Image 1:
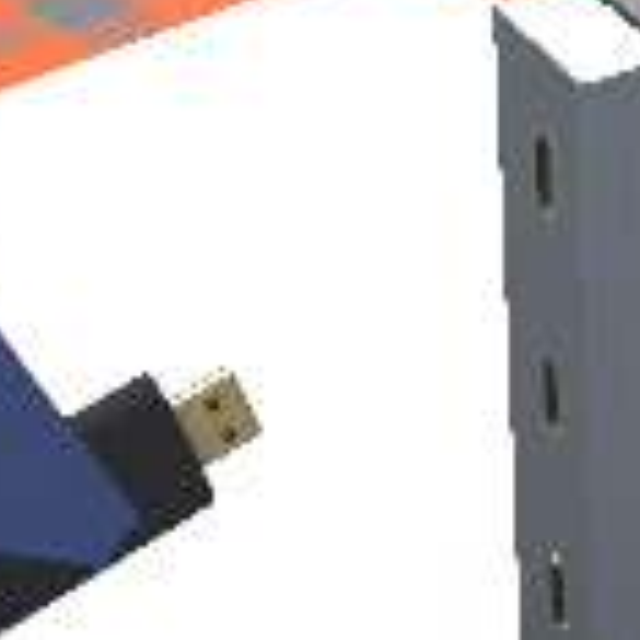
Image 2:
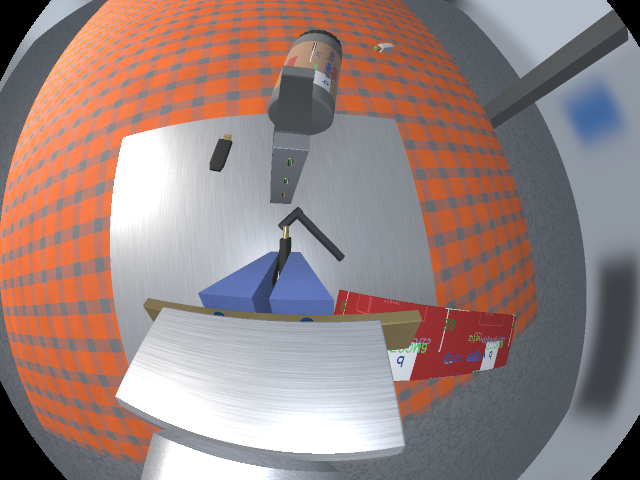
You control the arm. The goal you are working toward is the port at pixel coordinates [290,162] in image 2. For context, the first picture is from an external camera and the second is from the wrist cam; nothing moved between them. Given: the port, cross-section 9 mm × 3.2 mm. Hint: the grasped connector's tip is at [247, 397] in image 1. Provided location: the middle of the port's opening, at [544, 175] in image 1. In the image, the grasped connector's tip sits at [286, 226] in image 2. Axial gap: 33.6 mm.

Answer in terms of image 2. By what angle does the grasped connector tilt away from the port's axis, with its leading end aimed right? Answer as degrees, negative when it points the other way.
1

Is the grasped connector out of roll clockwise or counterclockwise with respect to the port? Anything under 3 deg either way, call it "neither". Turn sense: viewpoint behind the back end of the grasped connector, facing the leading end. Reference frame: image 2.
counterclockwise

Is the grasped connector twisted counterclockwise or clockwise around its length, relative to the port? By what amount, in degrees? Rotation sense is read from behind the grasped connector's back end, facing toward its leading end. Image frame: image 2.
14 deg counterclockwise

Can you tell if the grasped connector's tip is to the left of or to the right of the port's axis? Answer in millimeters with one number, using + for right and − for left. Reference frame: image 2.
-0.8

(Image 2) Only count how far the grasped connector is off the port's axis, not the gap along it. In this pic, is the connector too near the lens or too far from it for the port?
Too far

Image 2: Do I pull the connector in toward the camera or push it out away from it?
Pull it in toward the camera, 14.4 mm.

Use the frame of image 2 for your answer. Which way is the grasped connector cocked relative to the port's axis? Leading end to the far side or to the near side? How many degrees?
15 deg to the near side

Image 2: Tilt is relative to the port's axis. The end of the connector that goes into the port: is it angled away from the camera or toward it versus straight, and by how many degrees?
Toward the camera, 15°
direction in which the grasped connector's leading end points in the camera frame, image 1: [0.84, -0.46, 0.29]
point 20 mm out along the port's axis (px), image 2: [288, 195]
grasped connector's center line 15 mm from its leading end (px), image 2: [285, 251]
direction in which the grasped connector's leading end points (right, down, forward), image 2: [0.05, -1.00, -0.07]
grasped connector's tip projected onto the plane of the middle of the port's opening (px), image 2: [288, 173]
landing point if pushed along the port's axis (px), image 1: [549, 294]

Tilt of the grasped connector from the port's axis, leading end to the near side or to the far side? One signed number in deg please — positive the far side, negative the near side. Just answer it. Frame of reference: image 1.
-9

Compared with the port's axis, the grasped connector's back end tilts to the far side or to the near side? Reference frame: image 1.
far side
